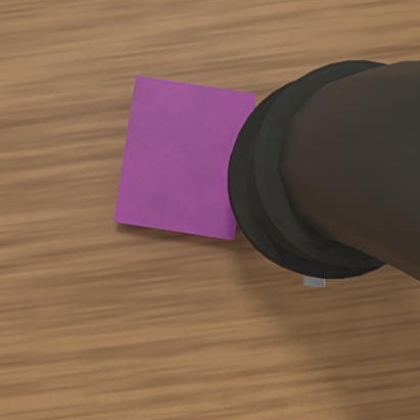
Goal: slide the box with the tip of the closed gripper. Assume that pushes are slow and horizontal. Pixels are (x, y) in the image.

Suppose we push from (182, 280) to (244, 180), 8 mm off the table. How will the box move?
It slides, and turns counterclockwise by about 40° (seen from above).
